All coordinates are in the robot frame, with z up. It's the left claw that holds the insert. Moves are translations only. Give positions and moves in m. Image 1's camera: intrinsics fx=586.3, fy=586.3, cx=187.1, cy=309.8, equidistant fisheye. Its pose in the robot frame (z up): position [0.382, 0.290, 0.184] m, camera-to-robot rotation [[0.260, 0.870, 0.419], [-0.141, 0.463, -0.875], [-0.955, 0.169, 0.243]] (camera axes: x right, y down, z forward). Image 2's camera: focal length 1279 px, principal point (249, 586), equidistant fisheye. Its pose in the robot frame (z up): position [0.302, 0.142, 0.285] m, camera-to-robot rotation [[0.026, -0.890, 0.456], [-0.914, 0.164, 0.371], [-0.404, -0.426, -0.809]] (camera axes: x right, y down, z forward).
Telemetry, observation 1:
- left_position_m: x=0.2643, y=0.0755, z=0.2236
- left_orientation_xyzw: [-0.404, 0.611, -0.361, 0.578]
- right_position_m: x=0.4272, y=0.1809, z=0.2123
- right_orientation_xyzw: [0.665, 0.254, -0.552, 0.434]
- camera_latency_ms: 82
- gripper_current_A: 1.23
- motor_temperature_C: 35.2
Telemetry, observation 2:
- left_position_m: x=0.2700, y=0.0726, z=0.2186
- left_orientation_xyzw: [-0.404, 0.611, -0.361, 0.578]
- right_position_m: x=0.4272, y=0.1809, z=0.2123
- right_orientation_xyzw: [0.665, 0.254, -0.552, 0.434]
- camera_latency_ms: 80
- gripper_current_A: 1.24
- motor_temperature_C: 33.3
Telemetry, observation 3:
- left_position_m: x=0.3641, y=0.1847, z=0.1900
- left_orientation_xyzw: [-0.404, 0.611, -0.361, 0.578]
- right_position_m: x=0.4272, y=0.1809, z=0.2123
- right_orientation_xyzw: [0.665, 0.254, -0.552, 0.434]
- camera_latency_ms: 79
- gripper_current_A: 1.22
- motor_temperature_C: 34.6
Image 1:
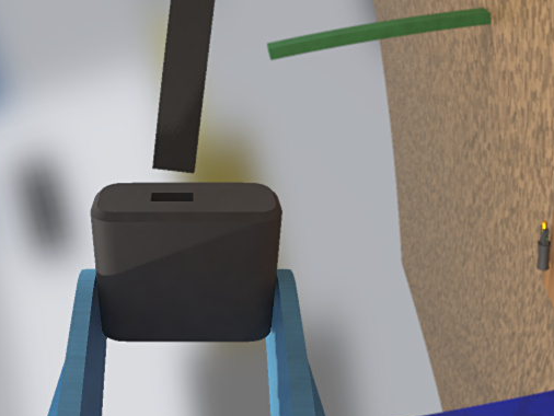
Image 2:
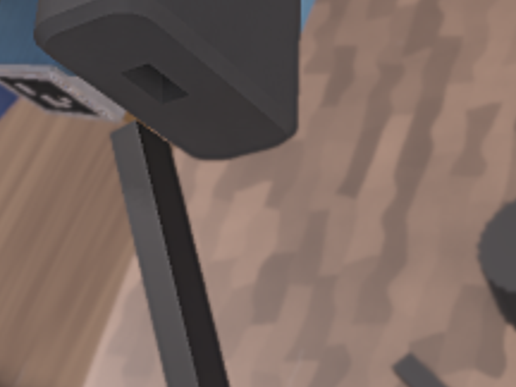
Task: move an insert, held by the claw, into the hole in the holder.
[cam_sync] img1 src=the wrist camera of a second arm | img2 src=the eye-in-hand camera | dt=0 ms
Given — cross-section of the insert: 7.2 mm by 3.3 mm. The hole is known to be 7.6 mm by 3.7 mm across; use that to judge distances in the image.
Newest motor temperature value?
34.6 C
